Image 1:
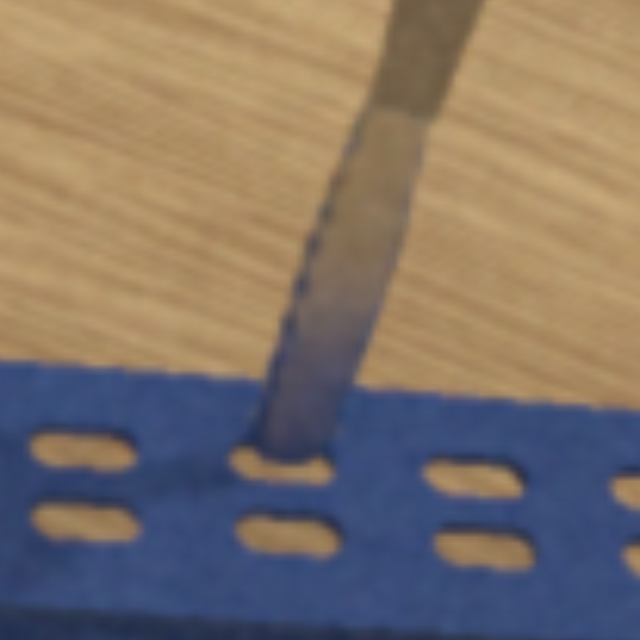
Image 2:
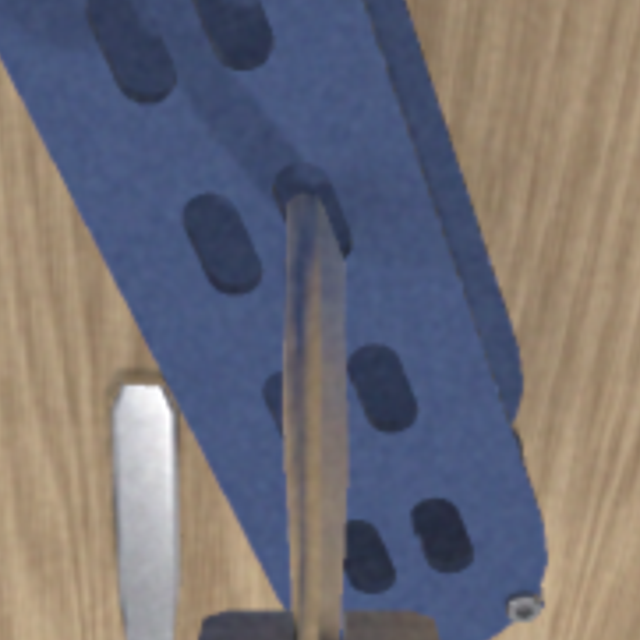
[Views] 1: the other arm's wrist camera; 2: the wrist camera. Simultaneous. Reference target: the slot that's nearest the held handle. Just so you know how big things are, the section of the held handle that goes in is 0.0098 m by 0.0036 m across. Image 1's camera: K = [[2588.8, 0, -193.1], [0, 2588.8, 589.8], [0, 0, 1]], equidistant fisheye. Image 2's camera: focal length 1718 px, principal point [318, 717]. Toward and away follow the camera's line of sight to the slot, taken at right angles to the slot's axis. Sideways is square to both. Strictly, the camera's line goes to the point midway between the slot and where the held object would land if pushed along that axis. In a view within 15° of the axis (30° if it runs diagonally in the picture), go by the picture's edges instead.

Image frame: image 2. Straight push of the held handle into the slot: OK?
Yes. It's lined up and straight, so push it straight in.
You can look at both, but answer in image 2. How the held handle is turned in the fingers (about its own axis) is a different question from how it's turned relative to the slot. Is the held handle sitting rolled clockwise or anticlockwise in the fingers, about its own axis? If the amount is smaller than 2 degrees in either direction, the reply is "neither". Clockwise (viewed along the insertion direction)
anticlockwise
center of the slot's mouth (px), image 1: [283, 460]
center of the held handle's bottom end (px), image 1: [283, 457]
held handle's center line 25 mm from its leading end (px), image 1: [333, 308]
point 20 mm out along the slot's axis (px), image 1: [322, 343]
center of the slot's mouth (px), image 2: [313, 216]
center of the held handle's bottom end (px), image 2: [315, 216]
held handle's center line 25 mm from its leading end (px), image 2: [315, 361]
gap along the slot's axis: 0.2 mm
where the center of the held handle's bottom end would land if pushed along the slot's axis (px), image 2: [315, 215]
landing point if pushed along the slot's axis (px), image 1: [283, 458]
